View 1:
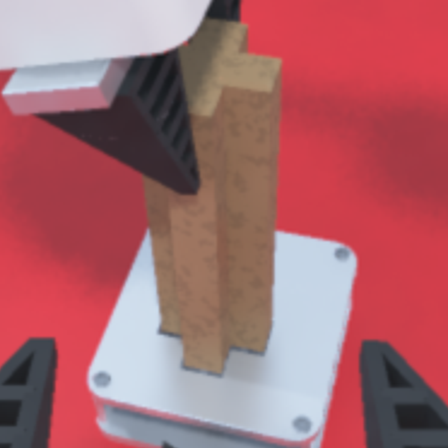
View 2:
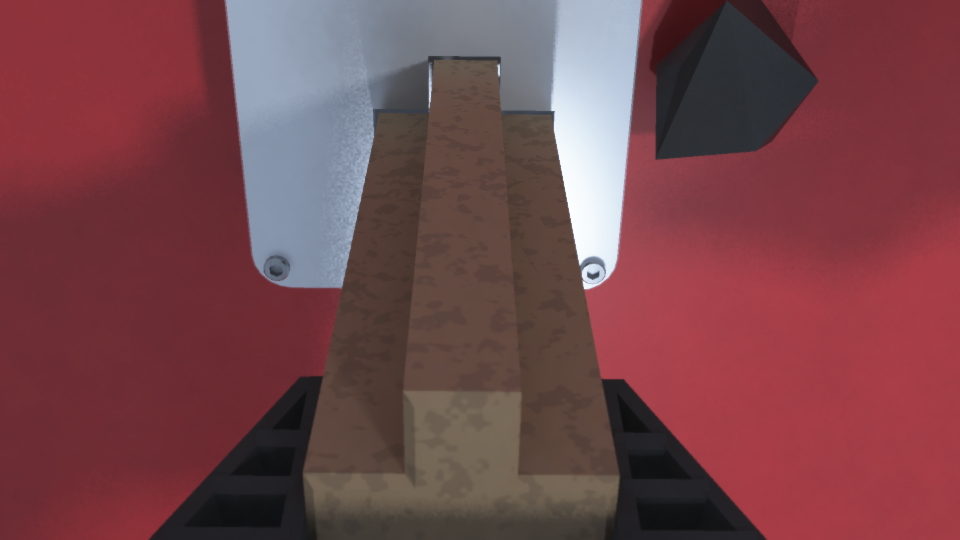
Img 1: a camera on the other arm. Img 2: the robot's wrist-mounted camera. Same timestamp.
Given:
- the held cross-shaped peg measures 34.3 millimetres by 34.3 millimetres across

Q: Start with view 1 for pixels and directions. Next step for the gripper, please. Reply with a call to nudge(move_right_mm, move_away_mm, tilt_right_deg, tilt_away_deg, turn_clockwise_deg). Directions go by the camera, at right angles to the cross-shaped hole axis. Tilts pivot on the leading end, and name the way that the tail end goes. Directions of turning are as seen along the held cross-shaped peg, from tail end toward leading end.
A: nudge(-0.6, 0.4, 0, 0, 0)
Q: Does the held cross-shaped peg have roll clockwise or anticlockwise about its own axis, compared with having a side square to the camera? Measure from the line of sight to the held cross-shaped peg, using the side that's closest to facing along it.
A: Clockwise
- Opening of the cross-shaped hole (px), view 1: (215, 327)
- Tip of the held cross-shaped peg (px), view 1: (217, 328)
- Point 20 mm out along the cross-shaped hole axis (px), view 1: (213, 290)
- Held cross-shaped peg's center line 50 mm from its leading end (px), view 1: (212, 228)
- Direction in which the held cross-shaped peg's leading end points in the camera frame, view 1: [0.02, 0.64, 0.77]
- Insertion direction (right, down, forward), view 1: [0.02, 0.64, 0.77]
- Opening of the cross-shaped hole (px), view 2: (463, 143)
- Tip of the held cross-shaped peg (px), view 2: (464, 140)
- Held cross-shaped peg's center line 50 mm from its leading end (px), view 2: (463, 259)
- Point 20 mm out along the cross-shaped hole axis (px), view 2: (463, 184)
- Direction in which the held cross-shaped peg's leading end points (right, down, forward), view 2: [0.00, -0.49, 0.87]
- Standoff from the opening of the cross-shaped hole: 0 mm
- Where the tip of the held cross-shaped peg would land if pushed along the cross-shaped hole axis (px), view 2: (464, 139)
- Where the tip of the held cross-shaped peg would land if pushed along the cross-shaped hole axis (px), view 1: (217, 328)
